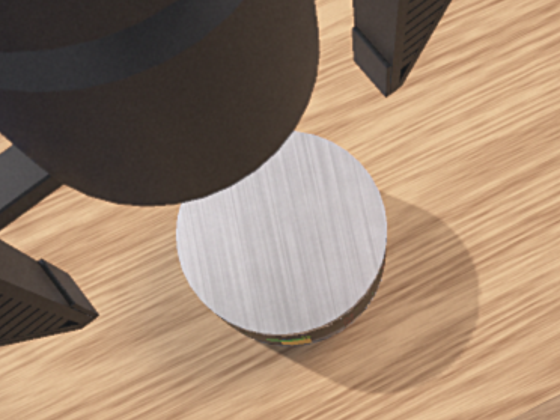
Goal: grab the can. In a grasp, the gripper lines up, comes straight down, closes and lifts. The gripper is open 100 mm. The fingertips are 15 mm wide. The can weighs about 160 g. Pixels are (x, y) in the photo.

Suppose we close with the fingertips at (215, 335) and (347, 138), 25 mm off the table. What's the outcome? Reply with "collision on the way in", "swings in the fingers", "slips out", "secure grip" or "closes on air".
secure grip
